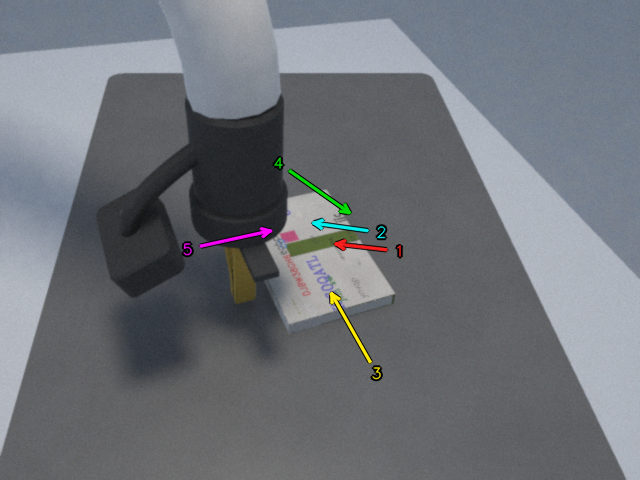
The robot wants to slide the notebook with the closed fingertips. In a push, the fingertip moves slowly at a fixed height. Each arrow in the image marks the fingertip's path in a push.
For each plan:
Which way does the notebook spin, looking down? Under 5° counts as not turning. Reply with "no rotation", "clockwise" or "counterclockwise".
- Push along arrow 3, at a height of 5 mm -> no rotation
